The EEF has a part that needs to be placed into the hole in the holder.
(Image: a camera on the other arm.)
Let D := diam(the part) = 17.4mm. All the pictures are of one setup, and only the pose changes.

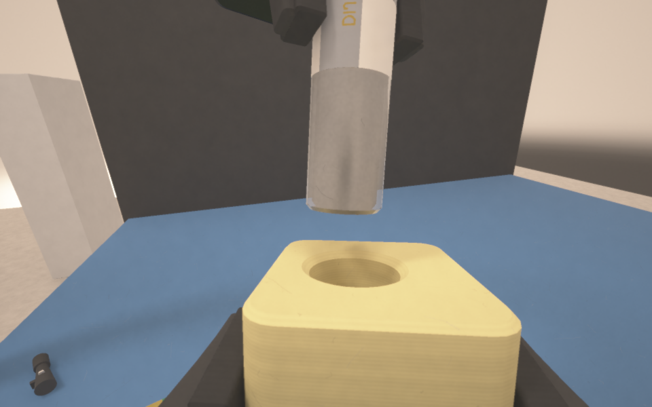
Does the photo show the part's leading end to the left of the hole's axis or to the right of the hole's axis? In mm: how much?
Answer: 2.7 mm left
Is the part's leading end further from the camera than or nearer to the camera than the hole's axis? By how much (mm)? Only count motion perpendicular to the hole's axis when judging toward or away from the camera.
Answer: 5.1 mm further
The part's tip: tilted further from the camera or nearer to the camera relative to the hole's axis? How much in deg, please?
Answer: 1° nearer
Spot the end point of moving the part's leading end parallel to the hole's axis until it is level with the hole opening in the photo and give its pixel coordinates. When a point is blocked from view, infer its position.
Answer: [342, 257]
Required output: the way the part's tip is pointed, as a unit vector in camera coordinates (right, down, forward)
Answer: [-0.05, 0.99, 0.11]

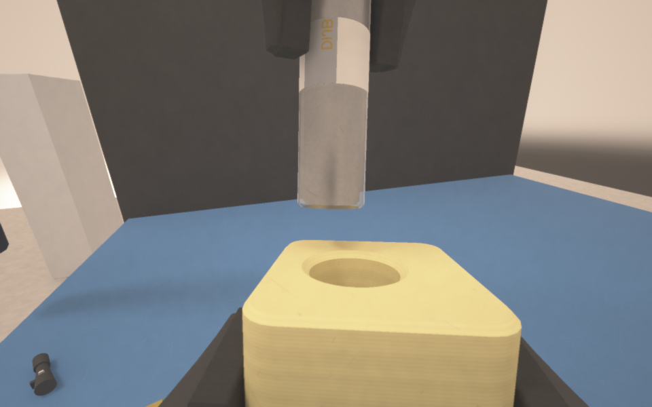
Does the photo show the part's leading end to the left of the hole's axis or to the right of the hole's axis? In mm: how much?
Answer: 5.8 mm left
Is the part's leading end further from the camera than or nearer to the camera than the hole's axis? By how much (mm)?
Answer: 13.4 mm further
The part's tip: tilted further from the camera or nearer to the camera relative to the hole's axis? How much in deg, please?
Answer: 4° nearer
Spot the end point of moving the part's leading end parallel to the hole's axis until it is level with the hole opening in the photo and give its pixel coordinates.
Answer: [330, 247]
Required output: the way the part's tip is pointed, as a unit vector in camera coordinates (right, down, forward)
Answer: [-0.02, 1.00, 0.07]

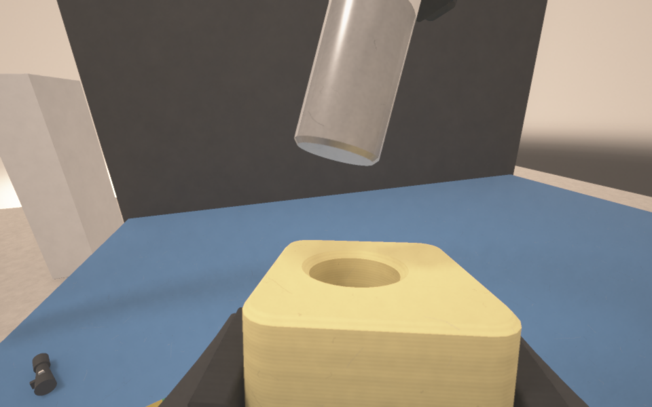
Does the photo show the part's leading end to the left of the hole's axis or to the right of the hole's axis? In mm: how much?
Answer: 4.4 mm left
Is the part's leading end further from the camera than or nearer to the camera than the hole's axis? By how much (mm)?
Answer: 2.3 mm nearer
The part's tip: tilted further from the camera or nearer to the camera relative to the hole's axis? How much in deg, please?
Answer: 7° nearer
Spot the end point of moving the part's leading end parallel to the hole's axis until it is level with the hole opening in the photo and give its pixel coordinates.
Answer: [333, 268]
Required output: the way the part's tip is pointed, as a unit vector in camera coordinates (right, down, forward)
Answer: [-0.25, 0.97, 0.02]

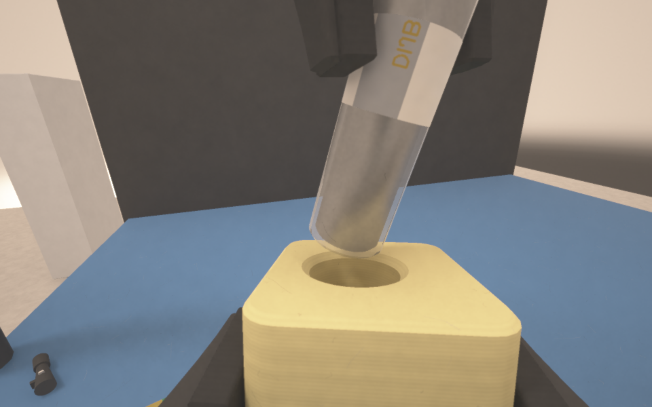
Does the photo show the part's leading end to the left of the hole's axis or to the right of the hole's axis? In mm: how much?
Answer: 2.3 mm left
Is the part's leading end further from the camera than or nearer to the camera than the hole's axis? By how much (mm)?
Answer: 4.1 mm further
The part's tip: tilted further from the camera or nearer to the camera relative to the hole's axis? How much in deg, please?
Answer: 14° further
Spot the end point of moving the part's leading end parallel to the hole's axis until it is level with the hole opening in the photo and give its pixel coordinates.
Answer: [344, 258]
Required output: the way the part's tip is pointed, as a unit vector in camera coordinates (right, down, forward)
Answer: [-0.25, 0.90, 0.37]

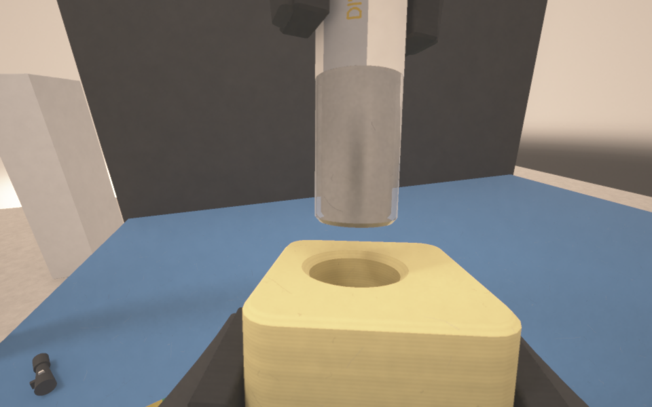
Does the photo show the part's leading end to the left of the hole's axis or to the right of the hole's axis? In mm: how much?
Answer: 0.0 mm
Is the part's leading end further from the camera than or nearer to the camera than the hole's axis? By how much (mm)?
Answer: 0.0 mm
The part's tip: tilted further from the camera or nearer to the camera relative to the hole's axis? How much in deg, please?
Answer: 0°
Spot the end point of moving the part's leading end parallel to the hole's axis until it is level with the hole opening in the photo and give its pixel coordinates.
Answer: [354, 265]
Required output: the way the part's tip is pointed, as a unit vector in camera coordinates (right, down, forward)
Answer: [-0.01, 0.99, 0.13]

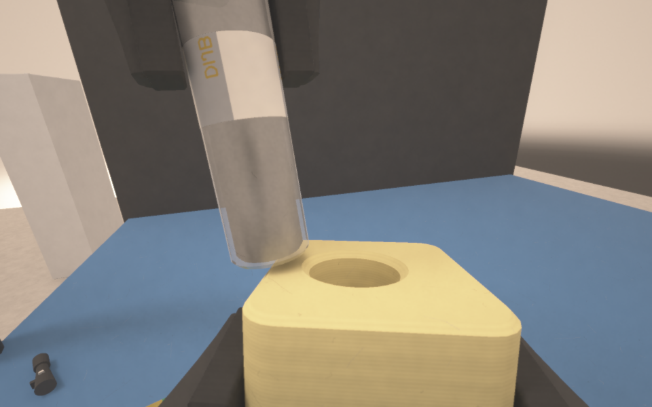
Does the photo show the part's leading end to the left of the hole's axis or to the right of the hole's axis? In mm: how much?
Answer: 18.3 mm left
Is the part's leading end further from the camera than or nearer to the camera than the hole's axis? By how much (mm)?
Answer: 2.9 mm further
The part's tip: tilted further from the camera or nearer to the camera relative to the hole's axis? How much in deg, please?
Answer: 3° further
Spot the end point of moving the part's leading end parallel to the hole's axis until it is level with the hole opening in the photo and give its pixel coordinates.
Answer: [271, 261]
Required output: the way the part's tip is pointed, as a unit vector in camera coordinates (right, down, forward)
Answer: [0.15, 0.97, 0.19]

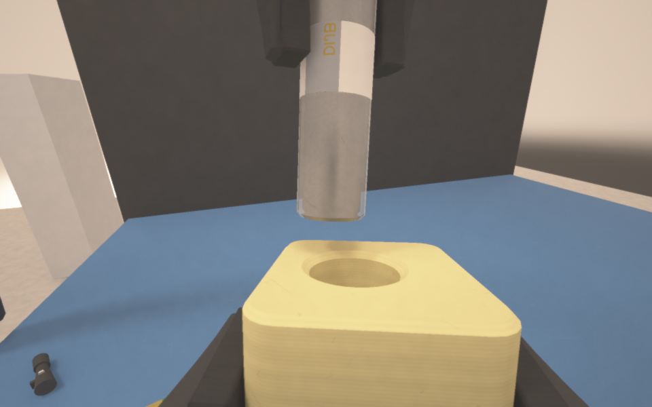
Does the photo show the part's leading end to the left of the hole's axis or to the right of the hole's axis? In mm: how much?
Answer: 5.7 mm left
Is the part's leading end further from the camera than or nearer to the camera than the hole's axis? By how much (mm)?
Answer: 11.7 mm further
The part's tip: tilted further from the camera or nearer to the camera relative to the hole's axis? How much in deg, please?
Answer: 1° nearer
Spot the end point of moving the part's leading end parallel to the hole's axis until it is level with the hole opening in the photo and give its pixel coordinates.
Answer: [330, 249]
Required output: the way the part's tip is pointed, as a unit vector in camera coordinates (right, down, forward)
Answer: [-0.04, 0.99, 0.12]

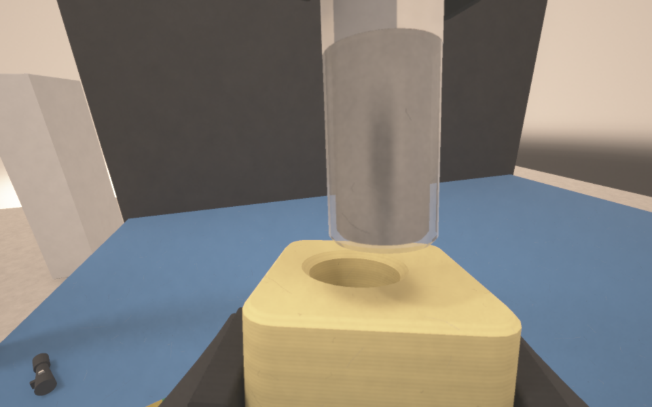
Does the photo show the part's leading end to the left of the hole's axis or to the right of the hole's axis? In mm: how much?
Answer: 4.9 mm right
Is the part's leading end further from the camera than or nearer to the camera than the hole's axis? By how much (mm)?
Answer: 13.3 mm nearer
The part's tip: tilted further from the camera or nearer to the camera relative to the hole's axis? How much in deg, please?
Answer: 1° further
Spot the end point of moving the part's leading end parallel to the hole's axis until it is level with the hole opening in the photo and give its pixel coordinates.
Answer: [379, 293]
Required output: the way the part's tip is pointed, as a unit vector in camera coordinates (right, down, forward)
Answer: [0.04, 0.99, 0.15]
